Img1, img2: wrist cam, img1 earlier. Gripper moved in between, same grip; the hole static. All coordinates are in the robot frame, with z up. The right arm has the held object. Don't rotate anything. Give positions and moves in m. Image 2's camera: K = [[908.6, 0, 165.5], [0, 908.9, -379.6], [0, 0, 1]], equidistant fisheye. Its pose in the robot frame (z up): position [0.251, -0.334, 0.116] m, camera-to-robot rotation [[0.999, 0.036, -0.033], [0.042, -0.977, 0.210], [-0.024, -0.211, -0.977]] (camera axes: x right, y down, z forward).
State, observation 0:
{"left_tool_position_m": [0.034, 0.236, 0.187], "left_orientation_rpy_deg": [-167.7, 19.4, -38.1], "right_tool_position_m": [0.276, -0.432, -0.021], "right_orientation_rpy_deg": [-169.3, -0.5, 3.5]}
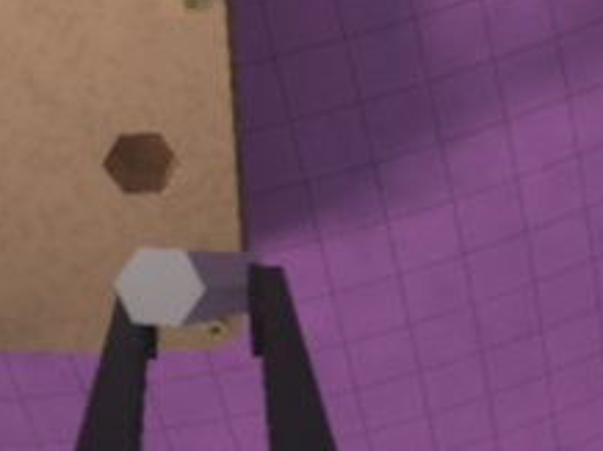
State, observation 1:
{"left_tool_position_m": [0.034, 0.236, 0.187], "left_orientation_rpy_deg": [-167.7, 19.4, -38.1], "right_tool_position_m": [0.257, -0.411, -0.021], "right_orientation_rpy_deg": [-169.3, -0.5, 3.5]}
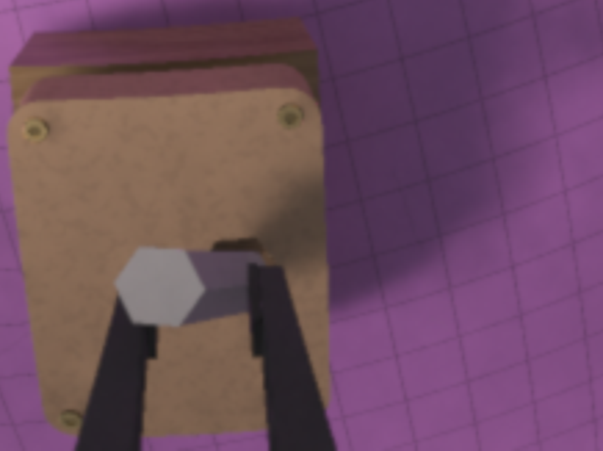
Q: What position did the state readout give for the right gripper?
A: [0.257, -0.411, -0.021]
